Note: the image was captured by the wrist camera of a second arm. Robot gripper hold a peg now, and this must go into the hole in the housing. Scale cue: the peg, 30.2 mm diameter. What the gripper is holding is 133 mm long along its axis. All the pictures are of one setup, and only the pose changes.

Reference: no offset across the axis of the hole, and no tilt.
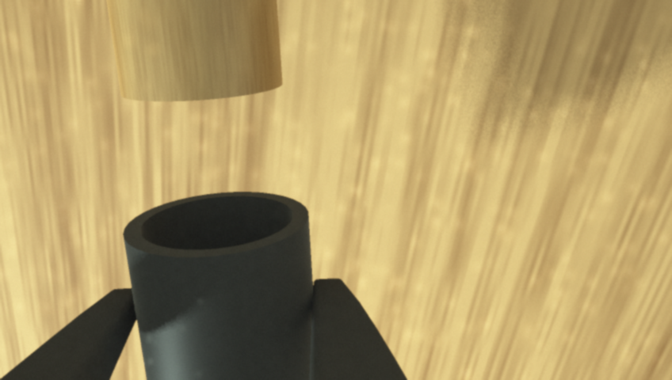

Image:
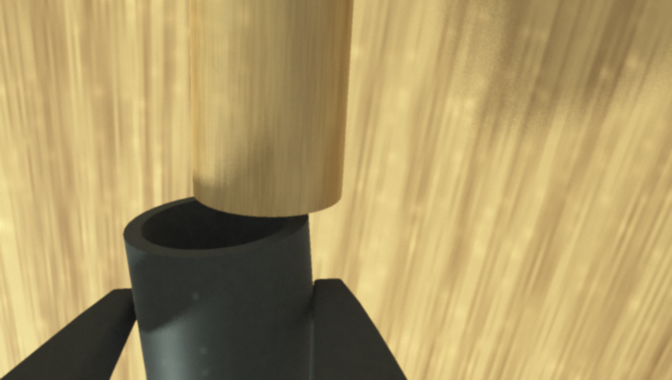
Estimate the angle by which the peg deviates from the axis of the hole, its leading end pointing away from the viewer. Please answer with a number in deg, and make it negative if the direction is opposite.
1.1
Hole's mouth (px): x=218, y=219
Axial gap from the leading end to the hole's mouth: 5 mm

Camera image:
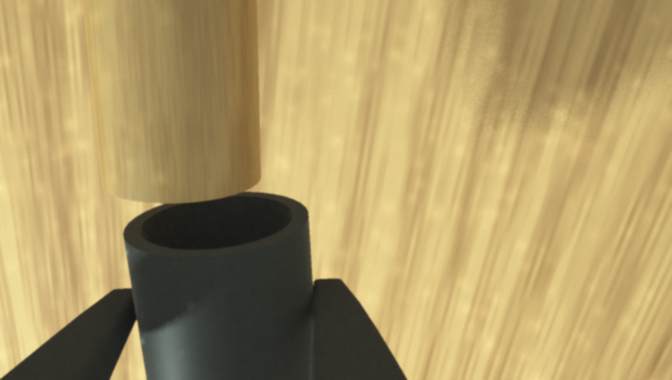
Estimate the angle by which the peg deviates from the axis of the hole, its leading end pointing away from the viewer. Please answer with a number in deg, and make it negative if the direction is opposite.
0.9
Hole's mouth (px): x=218, y=219
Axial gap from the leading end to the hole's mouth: 10 mm

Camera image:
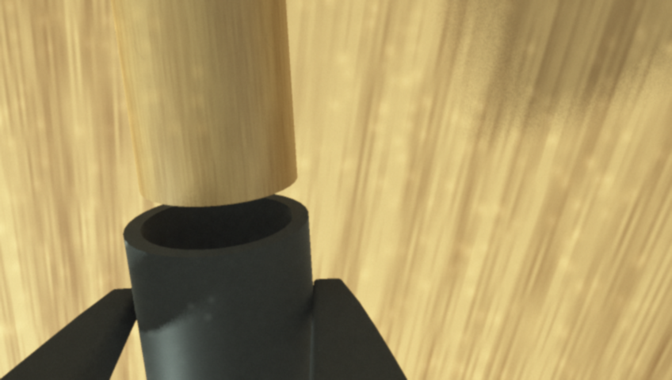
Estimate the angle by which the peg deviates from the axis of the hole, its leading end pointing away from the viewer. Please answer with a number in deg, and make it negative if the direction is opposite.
0.0
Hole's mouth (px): x=218, y=219
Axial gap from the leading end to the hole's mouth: 9 mm

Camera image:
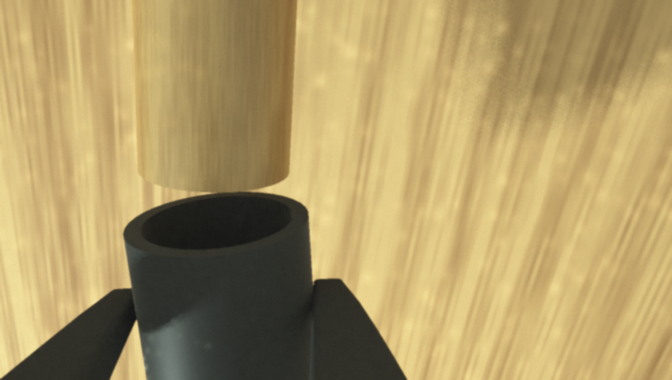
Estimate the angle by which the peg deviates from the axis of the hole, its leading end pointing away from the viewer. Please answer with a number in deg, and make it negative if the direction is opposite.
1.7
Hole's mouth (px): x=218, y=219
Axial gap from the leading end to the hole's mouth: 10 mm

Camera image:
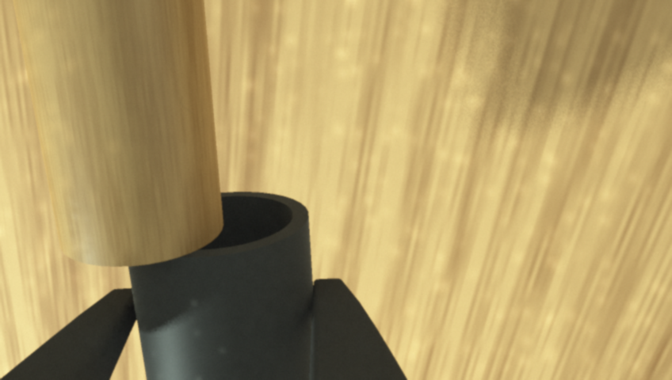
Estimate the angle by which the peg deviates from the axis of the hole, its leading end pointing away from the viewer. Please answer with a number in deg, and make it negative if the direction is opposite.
3.1
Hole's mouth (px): x=218, y=219
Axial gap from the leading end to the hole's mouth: 1 mm

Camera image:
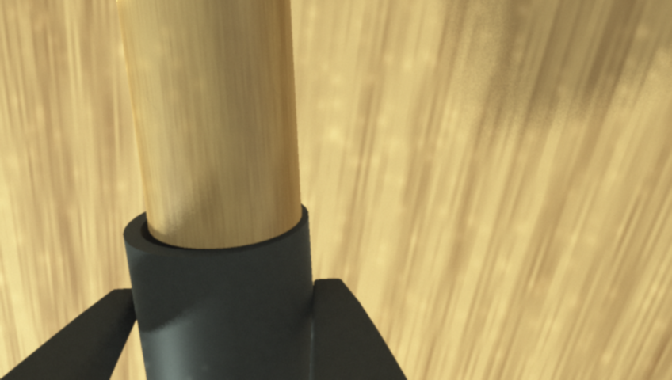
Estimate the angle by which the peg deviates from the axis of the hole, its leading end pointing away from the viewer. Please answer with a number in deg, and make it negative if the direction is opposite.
1.3
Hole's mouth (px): x=218, y=219
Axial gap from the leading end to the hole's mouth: 1 mm

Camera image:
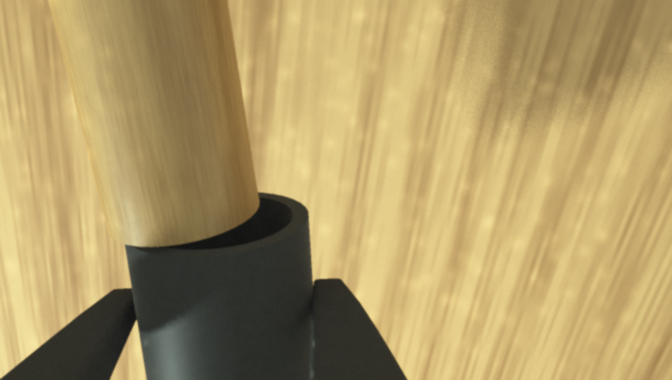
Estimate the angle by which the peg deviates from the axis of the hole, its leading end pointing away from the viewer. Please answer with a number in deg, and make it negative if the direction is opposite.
2.1
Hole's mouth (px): x=218, y=219
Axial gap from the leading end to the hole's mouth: 2 mm
